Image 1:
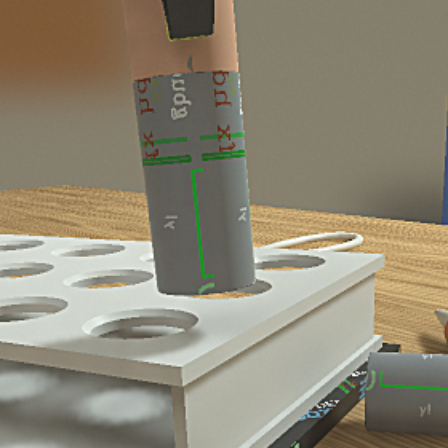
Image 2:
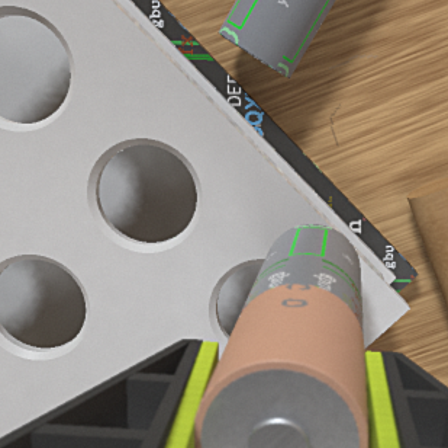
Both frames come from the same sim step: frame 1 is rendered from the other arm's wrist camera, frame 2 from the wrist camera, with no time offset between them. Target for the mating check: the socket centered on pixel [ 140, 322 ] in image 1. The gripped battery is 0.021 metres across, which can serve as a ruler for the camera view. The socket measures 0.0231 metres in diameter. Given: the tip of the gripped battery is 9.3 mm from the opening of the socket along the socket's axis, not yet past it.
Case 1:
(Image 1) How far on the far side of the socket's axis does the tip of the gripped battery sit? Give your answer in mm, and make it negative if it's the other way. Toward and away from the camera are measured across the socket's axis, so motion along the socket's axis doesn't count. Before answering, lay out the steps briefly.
Image 1: tip at [206, 286], socket at [140, 322]
Image 2: tip at [312, 270], socket at [263, 312]
Let g be the gap along the axis, d the offset away from image 1's camera, and s the offset to the right in image 1
s ≈ 15.0 mm
In image 1 it looks 6.6 mm out along the axis: 0.97 g + 0.25 d - 0.01 s = 6.6
In image 2 it looks 8.5 mm across the axis (right is positive): -1.0 d - 0.01 s = 8.5
Solving: g = 9.2 mm, d = -8.6 mm
Final answer: -8.6
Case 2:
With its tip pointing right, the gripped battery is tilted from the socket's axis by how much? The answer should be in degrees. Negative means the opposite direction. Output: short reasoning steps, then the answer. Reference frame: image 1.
Tip at [206, 286]
30 mm back along its center line: [191, 139]
If it were straight, that would be at [199, 139]
The difference has a component of 7.0 px left
At about 4.99 px/mm, that's 7.0 / 4.99 = 1.4 mm
Its back end leans asin(1.4 / 30) = 3° that way, so its tip points right
Final answer: 3
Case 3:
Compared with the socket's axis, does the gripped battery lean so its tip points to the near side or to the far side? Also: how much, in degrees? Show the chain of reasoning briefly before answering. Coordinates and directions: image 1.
If it were straight, the gripped battery would be seen about 78° from end-on
It's seen about 80° from end-on
Its back end leans 80 - 78 = 2° to the far side, so its tip points to the near side
Final answer: Near side, 2 degrees
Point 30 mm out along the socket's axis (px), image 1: [129, 186]
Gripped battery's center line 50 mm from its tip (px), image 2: [293, 369]
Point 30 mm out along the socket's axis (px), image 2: [252, 361]
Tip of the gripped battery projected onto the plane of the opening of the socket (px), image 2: [312, 259]
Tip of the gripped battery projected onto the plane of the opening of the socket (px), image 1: [209, 328]
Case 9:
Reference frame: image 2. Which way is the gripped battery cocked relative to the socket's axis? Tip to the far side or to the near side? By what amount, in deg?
Near side, 2 degrees
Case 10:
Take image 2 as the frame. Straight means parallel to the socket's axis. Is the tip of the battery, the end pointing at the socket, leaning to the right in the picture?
Yes
